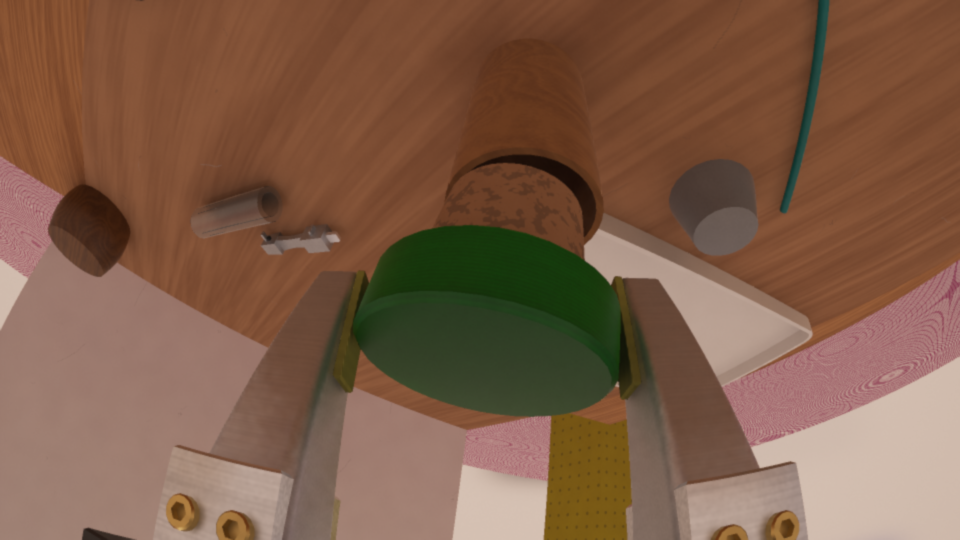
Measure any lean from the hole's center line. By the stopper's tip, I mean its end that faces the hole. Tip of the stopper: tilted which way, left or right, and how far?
5° to the right

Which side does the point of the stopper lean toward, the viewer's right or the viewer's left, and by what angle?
The viewer's right, 5°

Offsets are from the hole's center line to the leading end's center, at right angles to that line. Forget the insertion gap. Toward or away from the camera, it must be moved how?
Away from the camera

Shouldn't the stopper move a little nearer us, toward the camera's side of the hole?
No

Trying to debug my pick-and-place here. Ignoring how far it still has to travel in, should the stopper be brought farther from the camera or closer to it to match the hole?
Farther

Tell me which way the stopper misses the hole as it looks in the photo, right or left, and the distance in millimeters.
Left, 1.9 millimeters

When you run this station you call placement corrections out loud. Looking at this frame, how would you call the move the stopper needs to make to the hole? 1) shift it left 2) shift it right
2

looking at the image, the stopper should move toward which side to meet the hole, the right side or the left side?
the right side
